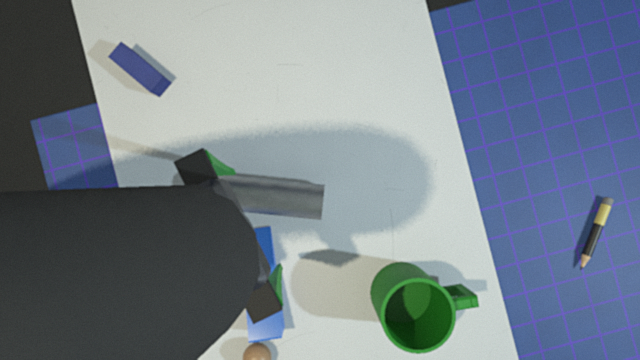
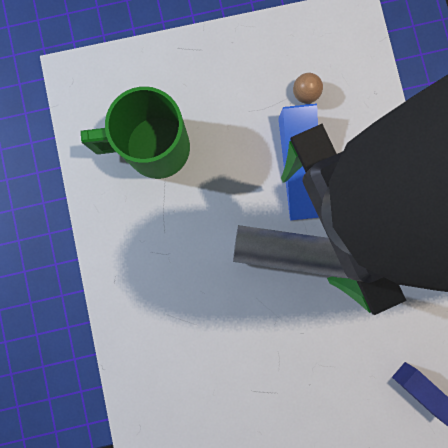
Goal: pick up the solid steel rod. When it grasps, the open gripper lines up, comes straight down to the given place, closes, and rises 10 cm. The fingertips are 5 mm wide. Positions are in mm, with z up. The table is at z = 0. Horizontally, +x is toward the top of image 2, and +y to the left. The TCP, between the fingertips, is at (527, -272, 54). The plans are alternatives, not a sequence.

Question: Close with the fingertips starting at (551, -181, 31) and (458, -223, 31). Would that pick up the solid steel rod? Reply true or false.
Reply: false

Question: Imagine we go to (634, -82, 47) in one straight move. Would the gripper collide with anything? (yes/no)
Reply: yes

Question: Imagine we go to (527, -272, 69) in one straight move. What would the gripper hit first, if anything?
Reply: Nothing

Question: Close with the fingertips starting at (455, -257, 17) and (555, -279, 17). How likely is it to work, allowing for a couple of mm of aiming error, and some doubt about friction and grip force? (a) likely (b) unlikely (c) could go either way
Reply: a

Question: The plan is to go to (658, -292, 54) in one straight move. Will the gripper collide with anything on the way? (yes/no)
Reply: no

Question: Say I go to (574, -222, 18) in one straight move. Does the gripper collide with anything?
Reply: Yes.
